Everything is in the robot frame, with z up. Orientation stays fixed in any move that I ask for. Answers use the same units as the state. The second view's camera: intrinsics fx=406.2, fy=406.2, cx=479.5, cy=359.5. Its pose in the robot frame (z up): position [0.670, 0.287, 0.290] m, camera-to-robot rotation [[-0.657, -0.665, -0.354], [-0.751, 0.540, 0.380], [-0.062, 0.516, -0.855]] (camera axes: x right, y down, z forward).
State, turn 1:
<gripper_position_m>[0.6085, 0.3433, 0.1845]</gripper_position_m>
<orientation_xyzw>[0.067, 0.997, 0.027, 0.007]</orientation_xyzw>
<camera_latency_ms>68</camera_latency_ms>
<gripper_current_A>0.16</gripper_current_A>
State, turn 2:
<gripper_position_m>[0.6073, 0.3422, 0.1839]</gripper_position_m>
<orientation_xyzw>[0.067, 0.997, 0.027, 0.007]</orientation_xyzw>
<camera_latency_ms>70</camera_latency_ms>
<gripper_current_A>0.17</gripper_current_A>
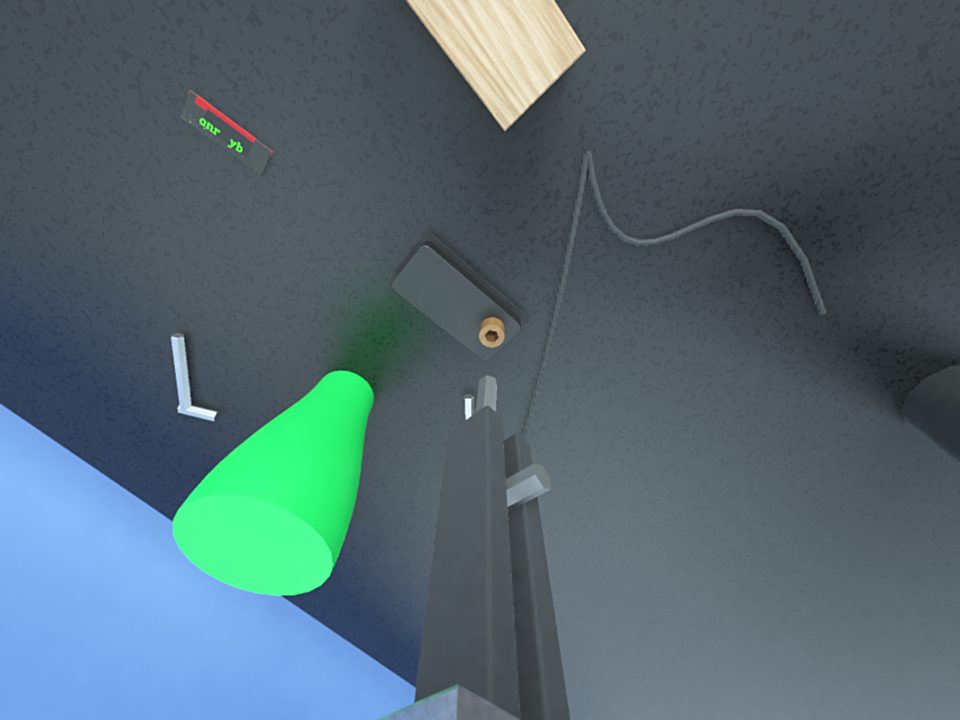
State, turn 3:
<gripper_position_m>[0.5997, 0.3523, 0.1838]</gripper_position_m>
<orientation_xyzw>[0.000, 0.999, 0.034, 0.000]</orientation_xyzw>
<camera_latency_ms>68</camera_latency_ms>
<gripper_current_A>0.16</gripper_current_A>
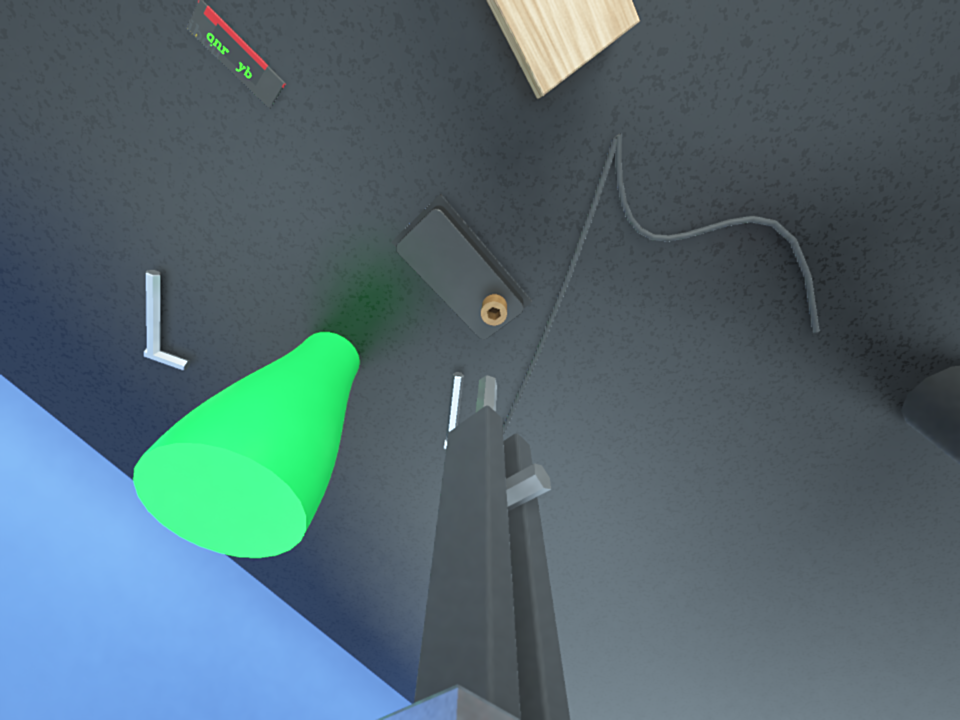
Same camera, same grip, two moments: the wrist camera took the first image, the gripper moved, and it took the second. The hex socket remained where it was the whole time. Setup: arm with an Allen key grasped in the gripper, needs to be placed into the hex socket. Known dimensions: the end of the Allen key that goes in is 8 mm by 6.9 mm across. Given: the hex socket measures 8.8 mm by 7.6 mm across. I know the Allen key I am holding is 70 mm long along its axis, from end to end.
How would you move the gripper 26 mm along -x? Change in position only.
[-0.0260, 0.0000, 0.0000]
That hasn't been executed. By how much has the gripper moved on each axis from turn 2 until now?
[-0.0076, 0.0101, -0.0001]
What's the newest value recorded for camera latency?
68 ms
